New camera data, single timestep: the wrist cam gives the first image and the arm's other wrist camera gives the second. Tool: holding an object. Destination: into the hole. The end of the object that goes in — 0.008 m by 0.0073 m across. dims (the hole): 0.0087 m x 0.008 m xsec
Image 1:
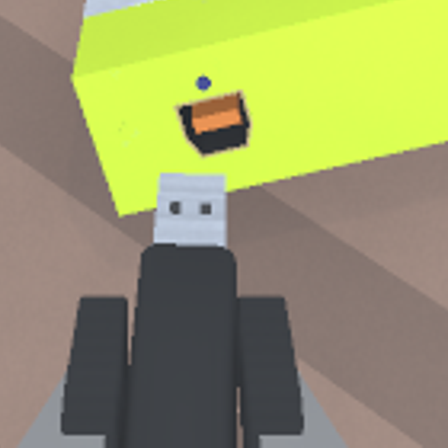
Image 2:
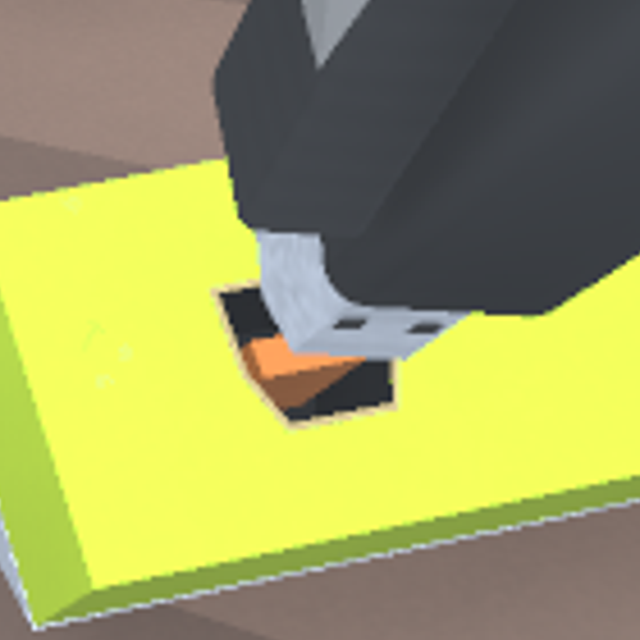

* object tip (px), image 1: (192, 197)
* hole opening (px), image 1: (216, 125)
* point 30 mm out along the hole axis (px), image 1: (223, 319)
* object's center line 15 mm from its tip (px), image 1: (187, 303)
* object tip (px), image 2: (339, 288)
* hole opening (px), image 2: (314, 345)
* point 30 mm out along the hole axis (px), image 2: (569, 148)
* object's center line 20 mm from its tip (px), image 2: (502, 143)
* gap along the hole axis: 12.3 mm
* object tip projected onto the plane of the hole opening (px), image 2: (259, 354)
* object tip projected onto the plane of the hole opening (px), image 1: (192, 129)

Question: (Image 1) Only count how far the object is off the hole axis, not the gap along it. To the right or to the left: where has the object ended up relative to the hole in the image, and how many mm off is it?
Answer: To the left, 3.3 mm

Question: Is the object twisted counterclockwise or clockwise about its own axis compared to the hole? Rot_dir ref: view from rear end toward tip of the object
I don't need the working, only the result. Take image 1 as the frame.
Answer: clockwise

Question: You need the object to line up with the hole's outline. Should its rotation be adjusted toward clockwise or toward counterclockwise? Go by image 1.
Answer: It should be adjusted toward counterclockwise.

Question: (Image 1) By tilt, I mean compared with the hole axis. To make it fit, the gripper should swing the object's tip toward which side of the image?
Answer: Left

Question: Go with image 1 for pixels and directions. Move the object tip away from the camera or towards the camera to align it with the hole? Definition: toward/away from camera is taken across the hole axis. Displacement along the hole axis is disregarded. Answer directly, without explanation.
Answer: towards

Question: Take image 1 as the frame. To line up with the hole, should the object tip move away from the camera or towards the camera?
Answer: towards

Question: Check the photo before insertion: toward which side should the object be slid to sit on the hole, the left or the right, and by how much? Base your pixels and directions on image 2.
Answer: The right, 3.3 mm

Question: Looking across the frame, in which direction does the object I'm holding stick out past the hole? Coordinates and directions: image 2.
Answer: To the left.
